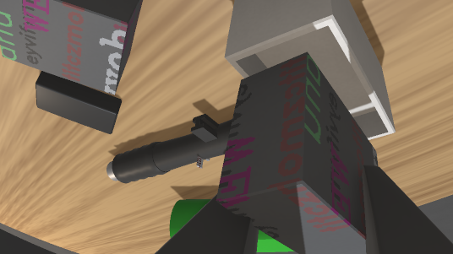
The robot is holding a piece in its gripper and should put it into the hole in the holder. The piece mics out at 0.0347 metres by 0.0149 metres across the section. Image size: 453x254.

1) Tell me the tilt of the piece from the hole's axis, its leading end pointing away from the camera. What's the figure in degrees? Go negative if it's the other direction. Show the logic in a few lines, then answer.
If it were straight, the piece would be seen about 56° from end-on
It's seen about 49° from end-on
Its tail end leans 56 - 49 = 7° toward the camera, so its leading end points away from the camera
Answer: 7

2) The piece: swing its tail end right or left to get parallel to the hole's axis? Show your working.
Leading end at (316,119)
20 mm back along its center line: (315,201)
If it were straight, that would be at (321,206)
The difference has a component of 5.4 px left
At about 5.4 px/mm, that's 5.4 / 5.4 = 1.0 mm
Its tail end leans asin(1.0 / 20) = 3° that way, so its leading end points right
Answer: Right

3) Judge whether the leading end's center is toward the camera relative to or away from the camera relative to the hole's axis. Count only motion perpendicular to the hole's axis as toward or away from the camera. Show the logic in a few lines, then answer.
Leading end at (316,119), hole at (323,102)
Gap along the axis ≈ 2.3 mm
Pushed straight in, it lands at (315,110)
Its miss has a component of 7.7 px away from the camera
Scale that way ≈ 2.71 px/mm
Offset = 7.7 / 2.71 = 2.8 mm
Answer: Away

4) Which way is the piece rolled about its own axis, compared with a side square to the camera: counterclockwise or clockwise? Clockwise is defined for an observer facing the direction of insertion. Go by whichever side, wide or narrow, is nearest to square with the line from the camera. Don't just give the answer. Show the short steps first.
Across its leading end, its midline runs from (286,128) to (347,108)
Square to the camera, that would run from (281,118) to (350,119)
So it's rolled about 28° counterclockwise
Answer: Counterclockwise

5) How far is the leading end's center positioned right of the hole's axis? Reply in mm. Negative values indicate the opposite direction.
-1.8

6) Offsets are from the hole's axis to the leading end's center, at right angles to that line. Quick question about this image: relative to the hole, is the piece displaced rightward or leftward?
It's displaced leftward.

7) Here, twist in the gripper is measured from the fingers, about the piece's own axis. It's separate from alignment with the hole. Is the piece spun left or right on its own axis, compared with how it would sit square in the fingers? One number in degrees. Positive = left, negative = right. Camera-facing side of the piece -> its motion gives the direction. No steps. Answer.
29

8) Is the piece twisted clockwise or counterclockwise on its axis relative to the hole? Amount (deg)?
3 degrees counterclockwise

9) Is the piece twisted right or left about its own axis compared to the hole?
Left

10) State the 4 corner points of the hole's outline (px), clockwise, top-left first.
(235,61), (328,25), (388,132), (319,151)

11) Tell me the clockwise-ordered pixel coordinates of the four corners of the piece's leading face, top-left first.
(241,78), (307,50), (376,150), (322,166)

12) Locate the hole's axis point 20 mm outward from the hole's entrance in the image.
(329,188)

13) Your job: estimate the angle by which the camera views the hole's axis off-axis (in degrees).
53

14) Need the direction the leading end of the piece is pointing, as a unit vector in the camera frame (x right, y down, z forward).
[0.03, -0.70, 0.72]

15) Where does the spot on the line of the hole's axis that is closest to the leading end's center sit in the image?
(323,110)
